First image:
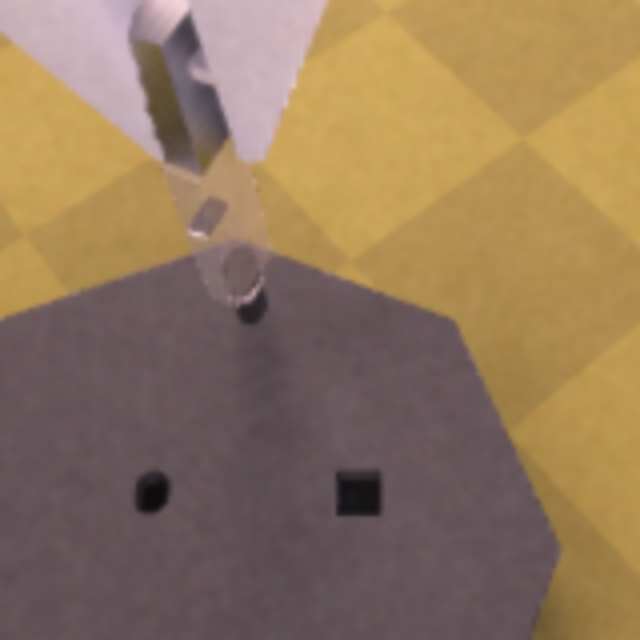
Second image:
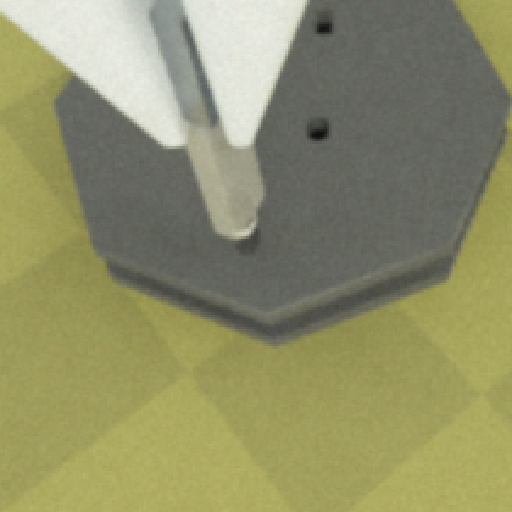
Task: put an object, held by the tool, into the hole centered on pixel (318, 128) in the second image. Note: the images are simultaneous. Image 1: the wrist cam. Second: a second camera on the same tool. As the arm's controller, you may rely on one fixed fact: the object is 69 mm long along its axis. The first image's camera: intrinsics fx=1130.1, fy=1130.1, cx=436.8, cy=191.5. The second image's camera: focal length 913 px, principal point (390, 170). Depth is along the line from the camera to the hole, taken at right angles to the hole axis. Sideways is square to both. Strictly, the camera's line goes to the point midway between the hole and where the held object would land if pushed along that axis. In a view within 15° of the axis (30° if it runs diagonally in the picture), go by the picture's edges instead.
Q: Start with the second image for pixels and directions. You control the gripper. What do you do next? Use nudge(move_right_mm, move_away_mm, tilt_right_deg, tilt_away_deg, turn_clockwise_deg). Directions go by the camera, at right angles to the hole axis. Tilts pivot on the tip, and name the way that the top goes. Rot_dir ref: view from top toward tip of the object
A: nudge(18.4, 24.6, -1, -1, -24)

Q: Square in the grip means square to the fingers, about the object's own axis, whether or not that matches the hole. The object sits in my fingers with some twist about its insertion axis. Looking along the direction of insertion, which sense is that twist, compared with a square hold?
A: Clockwise

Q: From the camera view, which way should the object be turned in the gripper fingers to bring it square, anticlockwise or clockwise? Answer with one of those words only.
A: anticlockwise
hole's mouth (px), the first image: (152, 492)
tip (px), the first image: (252, 309)
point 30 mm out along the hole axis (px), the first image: (101, 412)
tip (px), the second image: (248, 243)
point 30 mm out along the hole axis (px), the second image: (305, 37)
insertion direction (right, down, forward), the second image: [0.01, 0.52, 0.85]
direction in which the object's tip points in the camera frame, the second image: [0.00, 0.53, 0.85]
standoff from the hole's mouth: 2.0 mm
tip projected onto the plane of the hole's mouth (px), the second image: (250, 247)
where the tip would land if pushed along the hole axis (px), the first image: (254, 315)
